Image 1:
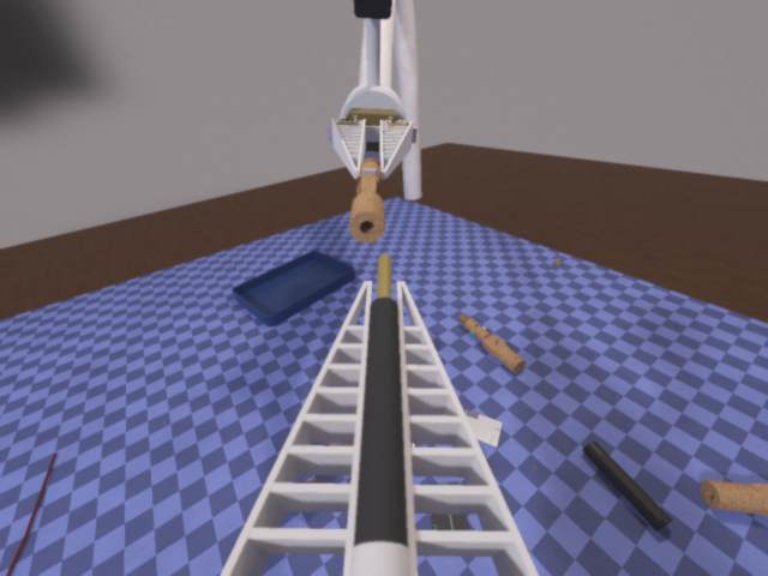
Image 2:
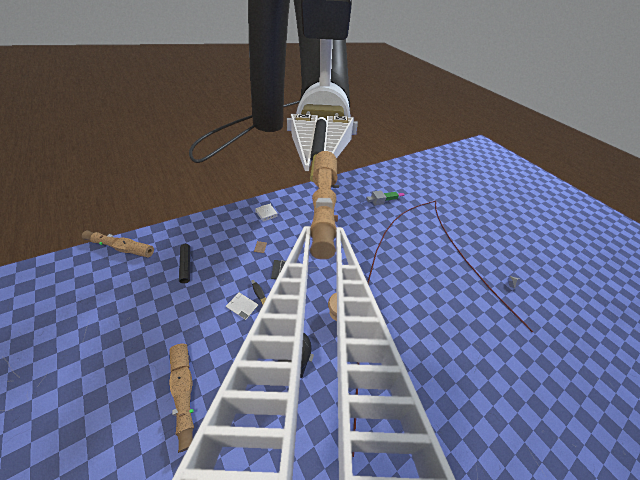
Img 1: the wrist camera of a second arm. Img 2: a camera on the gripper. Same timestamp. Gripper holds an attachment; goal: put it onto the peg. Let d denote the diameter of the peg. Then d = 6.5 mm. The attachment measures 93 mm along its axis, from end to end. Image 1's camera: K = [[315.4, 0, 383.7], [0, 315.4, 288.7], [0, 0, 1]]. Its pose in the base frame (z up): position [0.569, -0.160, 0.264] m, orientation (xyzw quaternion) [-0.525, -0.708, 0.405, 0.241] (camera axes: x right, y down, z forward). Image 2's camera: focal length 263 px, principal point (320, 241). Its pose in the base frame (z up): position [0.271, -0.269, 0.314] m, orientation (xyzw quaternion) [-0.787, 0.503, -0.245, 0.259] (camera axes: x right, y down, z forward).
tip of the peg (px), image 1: (384, 259)
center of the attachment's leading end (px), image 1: (367, 227)
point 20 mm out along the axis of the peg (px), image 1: (385, 240)
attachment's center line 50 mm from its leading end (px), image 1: (369, 189)
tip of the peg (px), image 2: (313, 178)
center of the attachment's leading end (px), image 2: (325, 161)
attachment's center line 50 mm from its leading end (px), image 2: (324, 200)
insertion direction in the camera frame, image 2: [0.05, -0.70, 0.71]
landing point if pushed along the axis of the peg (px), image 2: (325, 160)
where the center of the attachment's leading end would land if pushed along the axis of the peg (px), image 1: (366, 229)
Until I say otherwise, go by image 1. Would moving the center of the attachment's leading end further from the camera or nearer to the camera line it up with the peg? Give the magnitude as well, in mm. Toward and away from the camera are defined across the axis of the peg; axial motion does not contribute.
further, 16.2 mm
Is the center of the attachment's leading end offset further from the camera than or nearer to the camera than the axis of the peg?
nearer
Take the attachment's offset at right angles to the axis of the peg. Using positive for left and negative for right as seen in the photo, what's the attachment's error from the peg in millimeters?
+9.5 mm
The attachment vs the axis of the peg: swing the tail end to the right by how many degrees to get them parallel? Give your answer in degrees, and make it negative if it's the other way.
1
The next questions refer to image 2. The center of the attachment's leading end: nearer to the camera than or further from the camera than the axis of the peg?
nearer
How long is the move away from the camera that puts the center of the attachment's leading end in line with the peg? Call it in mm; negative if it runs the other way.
17.3
